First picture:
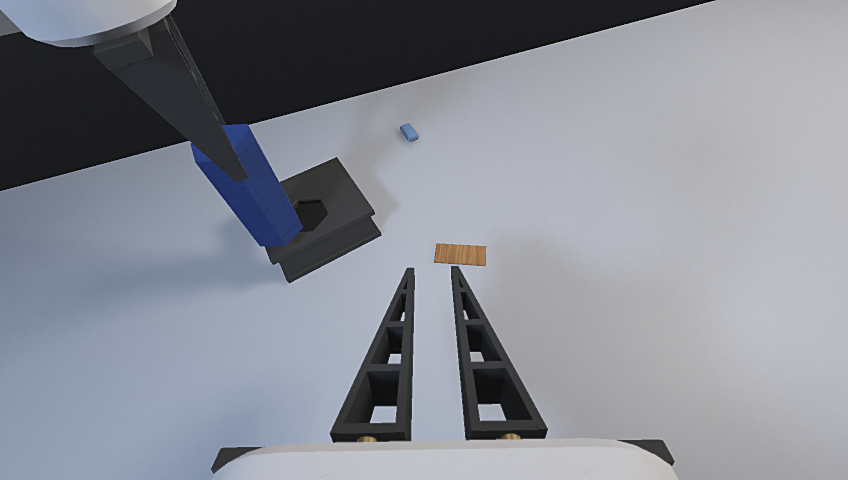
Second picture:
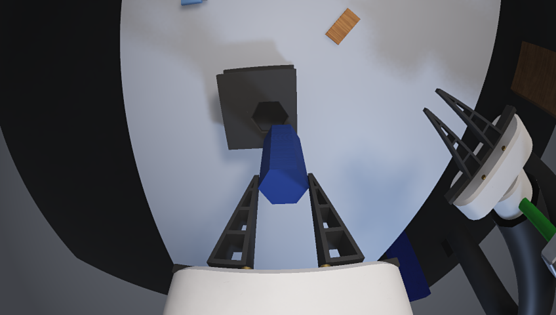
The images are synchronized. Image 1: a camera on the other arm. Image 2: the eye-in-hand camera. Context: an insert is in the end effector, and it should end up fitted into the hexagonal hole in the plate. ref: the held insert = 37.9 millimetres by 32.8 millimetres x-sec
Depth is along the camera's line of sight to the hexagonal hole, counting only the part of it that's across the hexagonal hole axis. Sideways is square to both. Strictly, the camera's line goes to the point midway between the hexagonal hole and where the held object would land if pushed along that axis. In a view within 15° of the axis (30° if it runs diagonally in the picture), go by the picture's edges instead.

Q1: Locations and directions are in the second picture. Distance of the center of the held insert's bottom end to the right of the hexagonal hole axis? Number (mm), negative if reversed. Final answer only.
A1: +13.2

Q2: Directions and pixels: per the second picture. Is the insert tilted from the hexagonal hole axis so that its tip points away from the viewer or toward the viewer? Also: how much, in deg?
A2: Away, 1.7°

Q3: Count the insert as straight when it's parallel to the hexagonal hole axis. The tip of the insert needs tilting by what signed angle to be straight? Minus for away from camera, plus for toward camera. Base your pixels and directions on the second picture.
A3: +1.7°

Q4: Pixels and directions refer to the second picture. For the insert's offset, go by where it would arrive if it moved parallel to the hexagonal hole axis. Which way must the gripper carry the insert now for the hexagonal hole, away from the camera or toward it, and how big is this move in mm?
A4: Toward the camera, 20.1 mm.

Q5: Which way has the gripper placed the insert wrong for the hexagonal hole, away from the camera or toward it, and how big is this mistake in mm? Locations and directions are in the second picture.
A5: Away from the camera, 20.1 mm.
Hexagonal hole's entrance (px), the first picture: (304, 215)
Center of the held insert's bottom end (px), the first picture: (278, 228)
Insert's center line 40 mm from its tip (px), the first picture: (254, 191)
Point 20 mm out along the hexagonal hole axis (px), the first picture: (294, 198)
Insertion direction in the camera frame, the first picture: [0.08, 0.58, 0.81]
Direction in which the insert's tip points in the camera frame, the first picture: [0.05, 0.59, 0.81]
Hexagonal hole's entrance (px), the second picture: (269, 117)
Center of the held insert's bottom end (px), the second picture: (281, 139)
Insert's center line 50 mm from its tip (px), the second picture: (282, 165)
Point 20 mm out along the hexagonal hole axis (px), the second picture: (269, 125)
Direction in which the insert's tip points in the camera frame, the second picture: [0.00, -0.52, 0.85]
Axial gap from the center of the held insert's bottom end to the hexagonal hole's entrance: 10.2 mm
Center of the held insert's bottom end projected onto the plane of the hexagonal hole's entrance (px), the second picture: (281, 134)
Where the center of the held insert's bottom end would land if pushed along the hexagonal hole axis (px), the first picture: (284, 236)

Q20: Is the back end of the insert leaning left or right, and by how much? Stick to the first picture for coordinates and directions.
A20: Right, 1.7°
